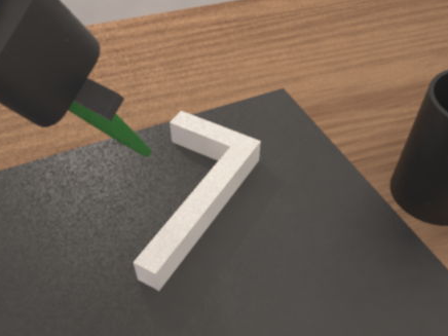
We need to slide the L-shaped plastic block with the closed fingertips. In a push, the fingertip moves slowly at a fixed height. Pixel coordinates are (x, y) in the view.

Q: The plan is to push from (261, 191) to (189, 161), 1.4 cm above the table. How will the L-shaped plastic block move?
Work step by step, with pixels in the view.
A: In the view, it goes mostly left.
The center of mass is at (204, 183).
The push's line passes above the center of mass.
Pushing left, above the center of mass, turns it counterclockwise.
Answer: It slides, and turns counterclockwise by about 25° (seen from above).
